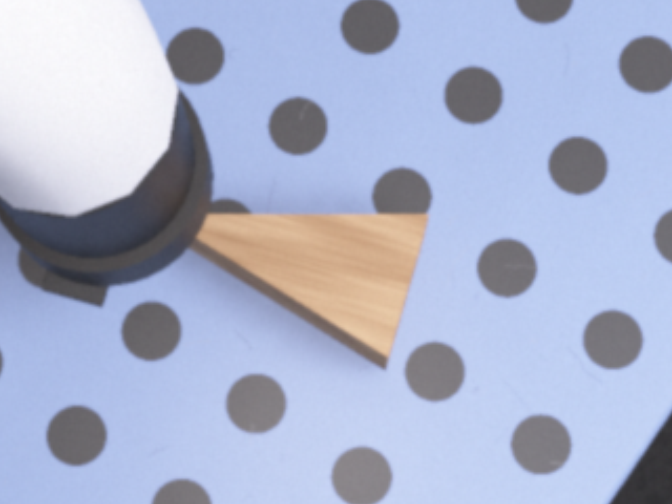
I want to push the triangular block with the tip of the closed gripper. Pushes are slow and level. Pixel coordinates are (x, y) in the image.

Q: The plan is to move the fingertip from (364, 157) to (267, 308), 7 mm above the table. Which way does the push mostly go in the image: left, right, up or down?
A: down

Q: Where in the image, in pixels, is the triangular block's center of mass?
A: (325, 271)

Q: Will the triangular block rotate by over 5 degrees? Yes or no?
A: Yes
